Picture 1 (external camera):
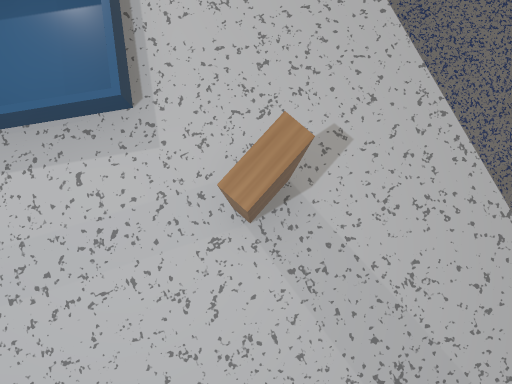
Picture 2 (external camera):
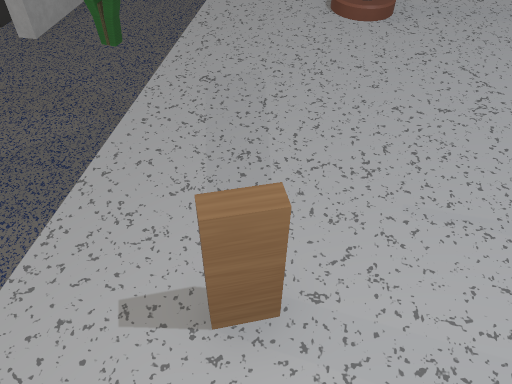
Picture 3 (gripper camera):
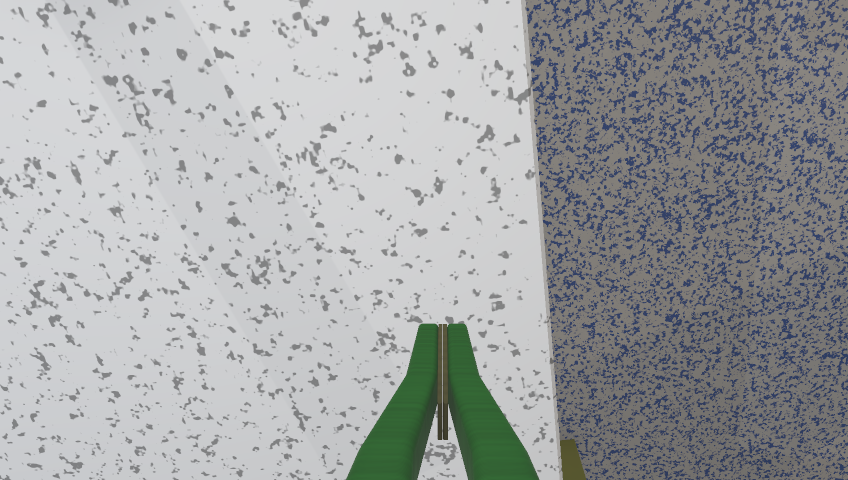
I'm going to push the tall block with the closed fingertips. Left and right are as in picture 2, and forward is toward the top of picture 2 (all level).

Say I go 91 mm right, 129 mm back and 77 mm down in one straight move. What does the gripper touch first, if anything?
The tall block
